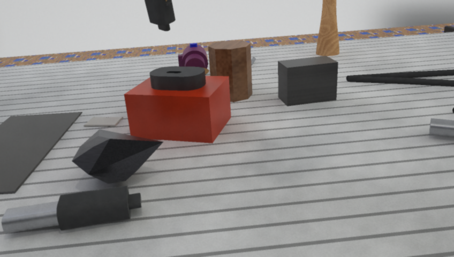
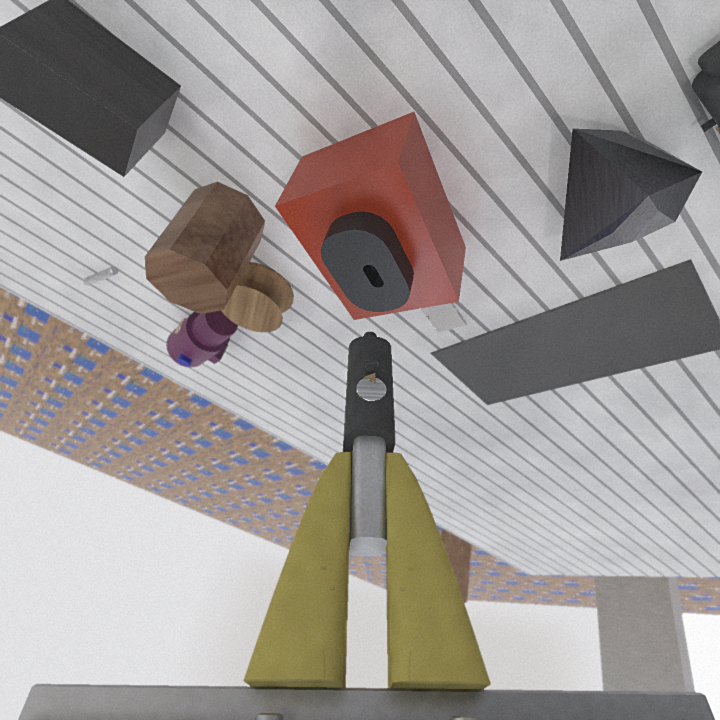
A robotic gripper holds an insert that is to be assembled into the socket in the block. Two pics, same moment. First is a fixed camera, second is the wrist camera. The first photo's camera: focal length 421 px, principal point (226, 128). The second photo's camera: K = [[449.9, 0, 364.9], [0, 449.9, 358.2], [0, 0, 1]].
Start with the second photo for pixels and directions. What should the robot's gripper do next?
Swing the insert's back end 10.5 degrees to the left and 7.2 degrees further from the camera, pivoting on its tip. Roll it 30.2 degrees anticlockwise, as seen from its back end. Shift the insert 4.9 mm to the left and 2.1 mm further from the camera. Then push it straight in.
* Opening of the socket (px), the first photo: (173, 72)
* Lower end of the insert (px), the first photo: (164, 29)
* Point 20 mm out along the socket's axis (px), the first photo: (170, 45)
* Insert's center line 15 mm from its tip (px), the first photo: (159, 8)
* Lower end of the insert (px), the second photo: (369, 342)
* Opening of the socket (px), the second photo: (373, 276)
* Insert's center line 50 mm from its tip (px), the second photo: (368, 481)
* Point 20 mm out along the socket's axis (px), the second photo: (362, 315)
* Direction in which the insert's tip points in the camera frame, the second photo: [0.01, -0.75, 0.66]
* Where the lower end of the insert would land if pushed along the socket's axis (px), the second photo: (387, 276)
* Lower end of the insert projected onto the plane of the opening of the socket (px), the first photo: (169, 74)
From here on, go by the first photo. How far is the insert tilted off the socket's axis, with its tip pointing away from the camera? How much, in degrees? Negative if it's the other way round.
+11.4
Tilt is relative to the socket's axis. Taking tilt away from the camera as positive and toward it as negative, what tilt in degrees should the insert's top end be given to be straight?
+11.4°
